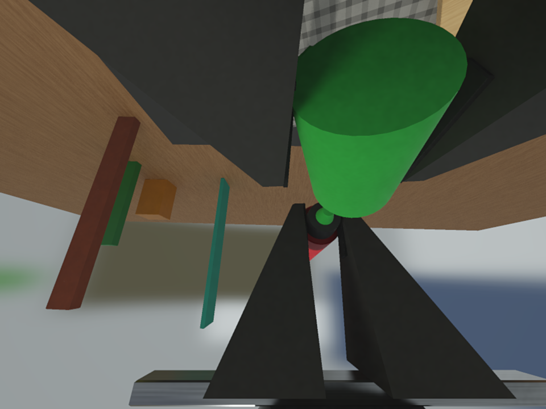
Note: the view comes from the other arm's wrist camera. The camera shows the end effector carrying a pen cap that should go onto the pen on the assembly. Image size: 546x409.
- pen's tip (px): [328, 210]
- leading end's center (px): [350, 181]
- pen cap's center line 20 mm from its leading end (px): [357, 129]
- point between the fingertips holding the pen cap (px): [340, 176]
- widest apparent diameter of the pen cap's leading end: 82 px
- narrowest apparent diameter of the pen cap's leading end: 68 px
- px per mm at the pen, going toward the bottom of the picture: 2.4
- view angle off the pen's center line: 26°
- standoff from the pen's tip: 26.5 mm
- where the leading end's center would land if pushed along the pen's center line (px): [326, 215]
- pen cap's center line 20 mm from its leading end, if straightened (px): [391, 123]

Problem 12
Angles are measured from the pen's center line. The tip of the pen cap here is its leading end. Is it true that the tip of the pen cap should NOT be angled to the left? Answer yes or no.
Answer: no

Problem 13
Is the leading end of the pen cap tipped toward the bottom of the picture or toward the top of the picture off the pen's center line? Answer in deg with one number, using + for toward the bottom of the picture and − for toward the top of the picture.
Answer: -2

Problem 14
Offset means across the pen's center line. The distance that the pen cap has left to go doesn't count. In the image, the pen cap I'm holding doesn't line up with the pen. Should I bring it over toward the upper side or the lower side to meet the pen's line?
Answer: upper
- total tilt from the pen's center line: 16°
